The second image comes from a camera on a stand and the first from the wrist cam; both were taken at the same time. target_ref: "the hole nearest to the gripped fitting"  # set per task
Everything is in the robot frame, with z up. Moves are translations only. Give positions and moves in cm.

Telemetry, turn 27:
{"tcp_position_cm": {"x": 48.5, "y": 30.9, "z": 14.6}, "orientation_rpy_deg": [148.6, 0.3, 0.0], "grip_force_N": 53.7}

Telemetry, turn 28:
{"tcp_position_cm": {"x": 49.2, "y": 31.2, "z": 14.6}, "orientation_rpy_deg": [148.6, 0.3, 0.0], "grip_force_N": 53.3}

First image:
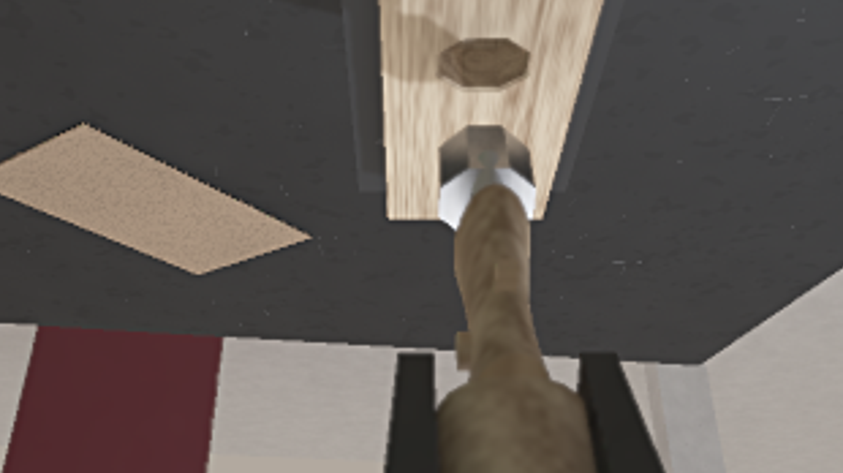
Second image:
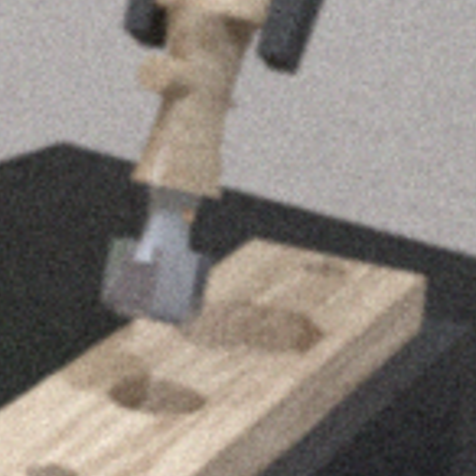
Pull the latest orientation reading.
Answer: [148.6, 0.3, 0.0]
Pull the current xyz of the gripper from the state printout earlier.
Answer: {"x": 49.2, "y": 31.2, "z": 14.6}
